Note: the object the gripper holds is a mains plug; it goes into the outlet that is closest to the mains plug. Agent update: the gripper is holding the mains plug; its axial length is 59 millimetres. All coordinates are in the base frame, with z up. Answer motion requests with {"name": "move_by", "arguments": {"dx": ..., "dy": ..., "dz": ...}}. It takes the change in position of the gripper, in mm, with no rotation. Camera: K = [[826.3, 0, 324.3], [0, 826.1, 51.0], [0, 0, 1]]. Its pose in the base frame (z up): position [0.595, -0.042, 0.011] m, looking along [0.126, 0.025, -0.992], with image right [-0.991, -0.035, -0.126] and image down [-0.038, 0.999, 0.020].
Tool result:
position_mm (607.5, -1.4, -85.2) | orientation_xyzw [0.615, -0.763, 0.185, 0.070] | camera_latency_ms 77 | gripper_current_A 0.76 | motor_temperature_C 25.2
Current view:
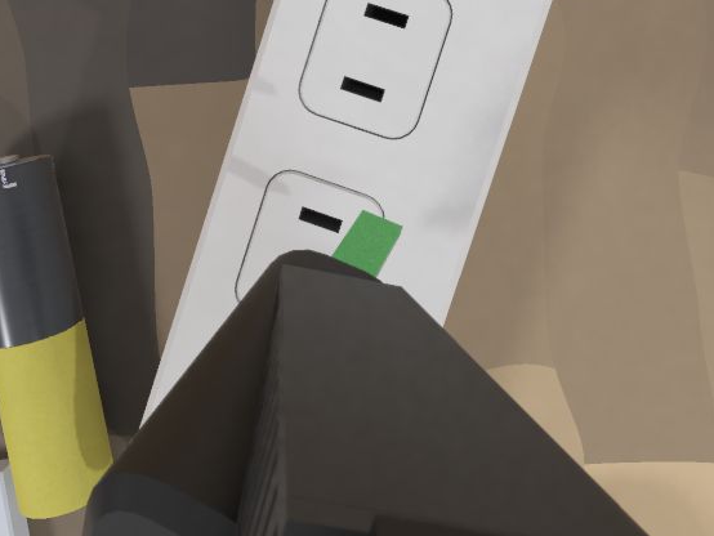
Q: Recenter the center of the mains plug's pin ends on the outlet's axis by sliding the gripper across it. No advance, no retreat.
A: {"name": "move_by", "arguments": {"dx": 11.3, "dy": 4.5, "dz": 0.0}}
